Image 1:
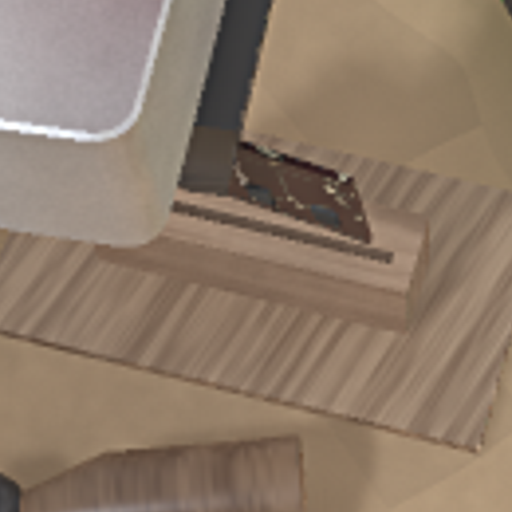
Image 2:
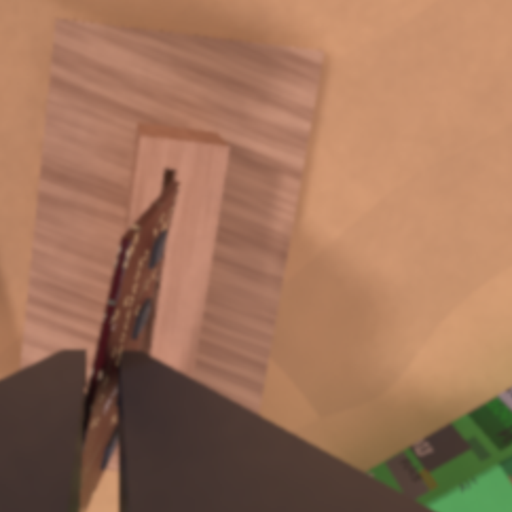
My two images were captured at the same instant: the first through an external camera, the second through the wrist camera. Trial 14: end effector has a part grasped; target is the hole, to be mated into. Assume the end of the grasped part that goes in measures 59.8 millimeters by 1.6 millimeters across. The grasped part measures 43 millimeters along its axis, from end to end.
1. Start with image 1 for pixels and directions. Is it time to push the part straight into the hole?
Not yet. Swing the part's tail end 6 deg right and 13 deg farther from the camera, pivoting on its leading end. Twist it 5 deg counterclockwise, as seen from its tail end. Shift the part 3.0 mm right and 1.7 mm farther from the camera. Then push it straight in.
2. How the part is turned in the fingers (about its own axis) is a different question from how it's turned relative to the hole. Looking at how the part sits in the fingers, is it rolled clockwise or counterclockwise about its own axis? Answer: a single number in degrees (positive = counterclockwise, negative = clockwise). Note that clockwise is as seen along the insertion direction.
-11
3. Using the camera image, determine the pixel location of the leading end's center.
(237, 196)
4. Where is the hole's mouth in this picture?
(257, 225)
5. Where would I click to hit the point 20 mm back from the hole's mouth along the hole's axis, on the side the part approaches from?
(249, 177)
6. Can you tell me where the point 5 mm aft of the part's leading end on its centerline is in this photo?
(233, 189)
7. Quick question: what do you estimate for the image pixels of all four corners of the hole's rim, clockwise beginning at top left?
(125, 188), (394, 252), (391, 263), (121, 199)
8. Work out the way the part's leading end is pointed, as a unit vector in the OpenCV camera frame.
[0.07, 0.17, 0.98]
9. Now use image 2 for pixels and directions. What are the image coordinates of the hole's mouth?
(152, 299)
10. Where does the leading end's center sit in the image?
(144, 317)
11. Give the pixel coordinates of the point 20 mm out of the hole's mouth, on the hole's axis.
(157, 335)
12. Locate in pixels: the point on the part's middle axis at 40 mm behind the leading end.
(90, 410)
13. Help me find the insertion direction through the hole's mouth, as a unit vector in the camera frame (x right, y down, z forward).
[0.01, -0.22, 0.98]
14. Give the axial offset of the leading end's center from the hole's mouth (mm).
16.3 mm
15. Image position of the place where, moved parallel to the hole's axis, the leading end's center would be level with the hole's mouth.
(141, 289)
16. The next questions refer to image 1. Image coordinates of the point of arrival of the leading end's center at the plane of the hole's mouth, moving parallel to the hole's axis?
(244, 234)
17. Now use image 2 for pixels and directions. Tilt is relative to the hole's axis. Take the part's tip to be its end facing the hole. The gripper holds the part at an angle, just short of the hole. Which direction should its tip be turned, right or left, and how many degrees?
Left, 14 degrees
